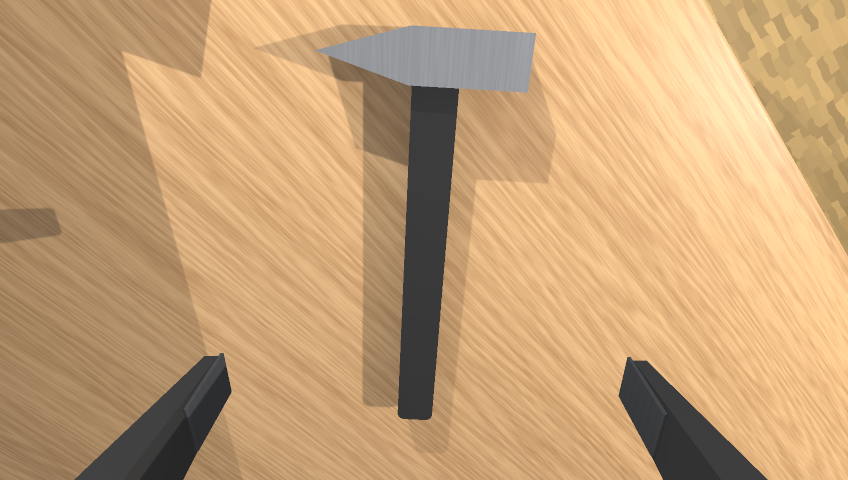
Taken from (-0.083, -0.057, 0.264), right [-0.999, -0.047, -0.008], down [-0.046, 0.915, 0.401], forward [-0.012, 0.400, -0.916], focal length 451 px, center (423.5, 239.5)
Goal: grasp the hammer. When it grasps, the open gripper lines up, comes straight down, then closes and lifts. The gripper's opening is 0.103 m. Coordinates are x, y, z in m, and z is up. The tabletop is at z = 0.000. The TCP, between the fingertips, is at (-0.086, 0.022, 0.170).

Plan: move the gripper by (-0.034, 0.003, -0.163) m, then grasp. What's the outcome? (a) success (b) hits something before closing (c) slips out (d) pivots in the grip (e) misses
d

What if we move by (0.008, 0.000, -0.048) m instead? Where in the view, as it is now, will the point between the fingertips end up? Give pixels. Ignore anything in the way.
(403, 283)

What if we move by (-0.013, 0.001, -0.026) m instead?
(465, 321)
